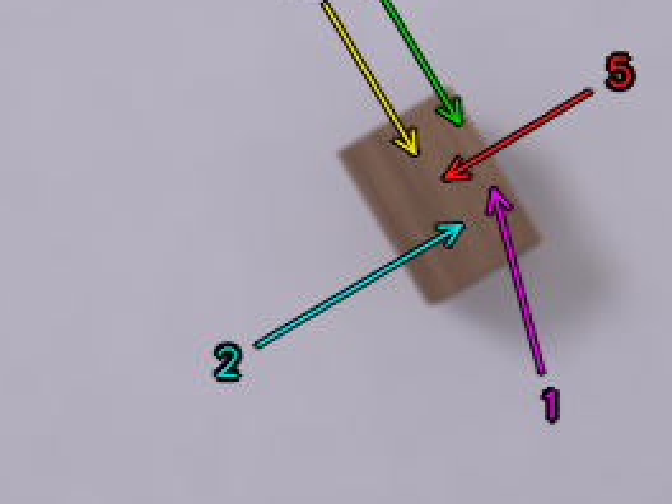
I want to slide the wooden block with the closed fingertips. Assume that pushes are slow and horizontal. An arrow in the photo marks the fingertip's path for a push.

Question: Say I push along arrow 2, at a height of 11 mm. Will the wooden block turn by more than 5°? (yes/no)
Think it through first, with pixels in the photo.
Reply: The push goes from (257, 345) to (460, 225).
In the photo, it goes mostly right.
The center of mass is at (444, 202).
The push's line passes below the center of mass.
Pushing right, below the center of mass, turns it counterclockwise.
Answer: yes
